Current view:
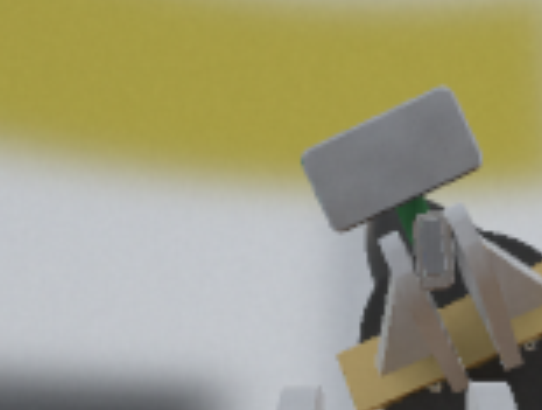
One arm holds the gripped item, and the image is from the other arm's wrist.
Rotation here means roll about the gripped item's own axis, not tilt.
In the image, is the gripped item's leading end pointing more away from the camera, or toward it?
Toward

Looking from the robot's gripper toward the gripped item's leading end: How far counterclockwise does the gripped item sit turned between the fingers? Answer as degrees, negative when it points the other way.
19

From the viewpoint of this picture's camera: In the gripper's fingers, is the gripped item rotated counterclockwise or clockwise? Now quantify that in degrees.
Clockwise, 19 degrees

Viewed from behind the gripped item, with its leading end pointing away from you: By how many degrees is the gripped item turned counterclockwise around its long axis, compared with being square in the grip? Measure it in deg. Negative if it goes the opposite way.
19
